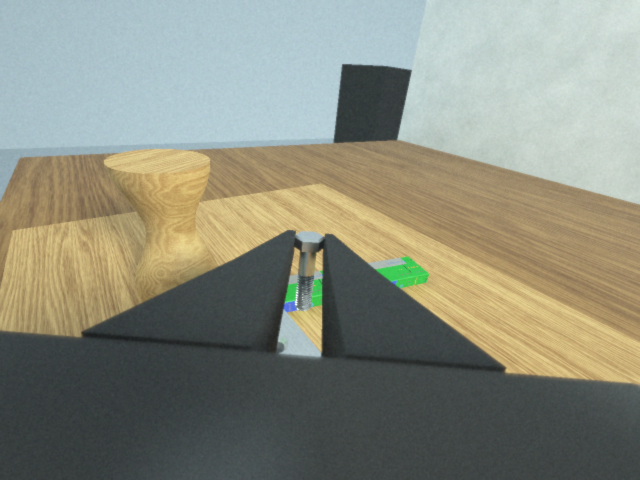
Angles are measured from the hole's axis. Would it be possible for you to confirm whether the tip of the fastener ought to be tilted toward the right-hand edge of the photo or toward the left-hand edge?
It ought to be tilted toward the right-hand edge.

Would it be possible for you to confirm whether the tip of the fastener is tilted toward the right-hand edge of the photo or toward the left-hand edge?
It is tilted toward the left-hand edge.

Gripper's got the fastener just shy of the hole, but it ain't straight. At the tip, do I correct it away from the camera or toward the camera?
Away

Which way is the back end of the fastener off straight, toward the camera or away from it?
Away from the camera, by 4°.

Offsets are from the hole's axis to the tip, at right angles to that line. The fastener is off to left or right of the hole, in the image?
Right

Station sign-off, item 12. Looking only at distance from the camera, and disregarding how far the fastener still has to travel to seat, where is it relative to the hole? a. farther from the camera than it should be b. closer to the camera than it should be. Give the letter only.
a

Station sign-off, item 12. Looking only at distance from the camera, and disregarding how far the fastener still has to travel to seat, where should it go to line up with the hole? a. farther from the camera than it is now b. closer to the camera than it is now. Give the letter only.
b
